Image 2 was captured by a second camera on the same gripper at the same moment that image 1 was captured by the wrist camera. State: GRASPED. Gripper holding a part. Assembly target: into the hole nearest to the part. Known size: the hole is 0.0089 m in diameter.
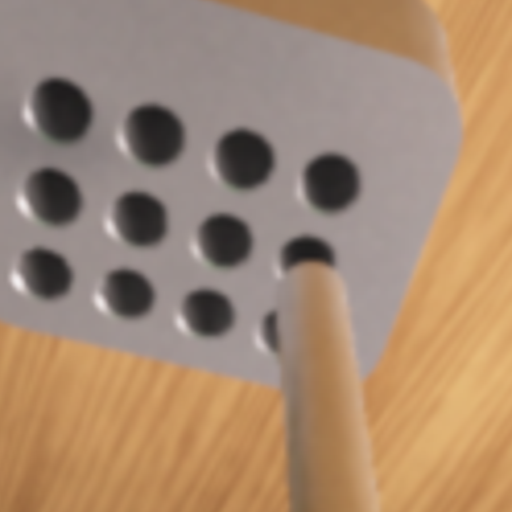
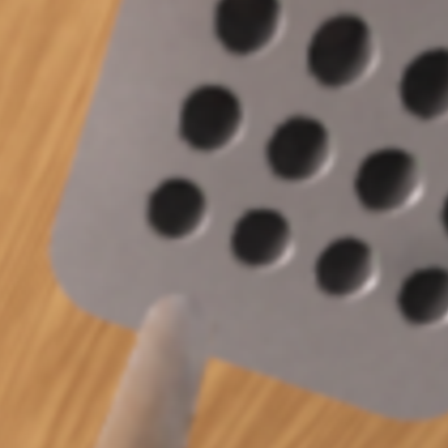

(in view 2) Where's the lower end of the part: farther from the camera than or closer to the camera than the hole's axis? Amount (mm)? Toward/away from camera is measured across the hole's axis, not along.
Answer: Farther, 3.4 mm
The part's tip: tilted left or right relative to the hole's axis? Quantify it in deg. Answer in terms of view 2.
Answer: Right, 4°
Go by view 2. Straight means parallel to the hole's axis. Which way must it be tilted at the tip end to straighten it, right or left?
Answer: left
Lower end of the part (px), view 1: [310, 294]
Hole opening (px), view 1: [329, 184]
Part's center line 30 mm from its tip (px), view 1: [327, 445]
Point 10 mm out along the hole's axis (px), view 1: [329, 216]
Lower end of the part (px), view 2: [179, 328]
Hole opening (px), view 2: [176, 210]
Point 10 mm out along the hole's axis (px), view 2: [173, 230]
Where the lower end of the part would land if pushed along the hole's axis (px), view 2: [191, 234]
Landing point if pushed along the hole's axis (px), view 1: [313, 161]
